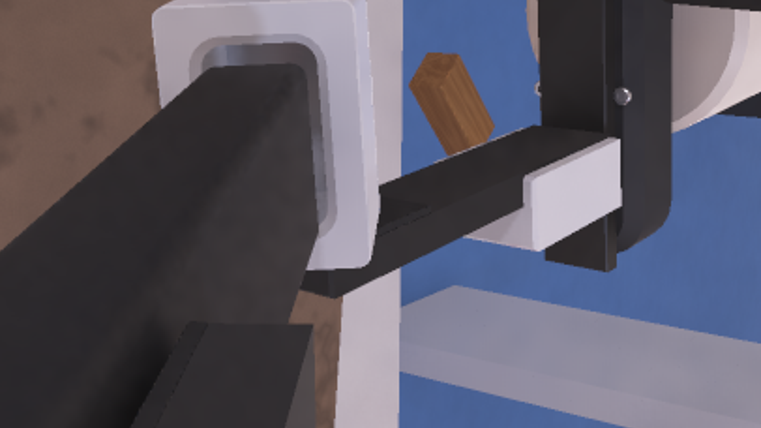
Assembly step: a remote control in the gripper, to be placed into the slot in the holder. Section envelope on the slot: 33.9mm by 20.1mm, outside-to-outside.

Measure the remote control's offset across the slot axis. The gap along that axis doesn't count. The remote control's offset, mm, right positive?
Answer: 1.0 mm
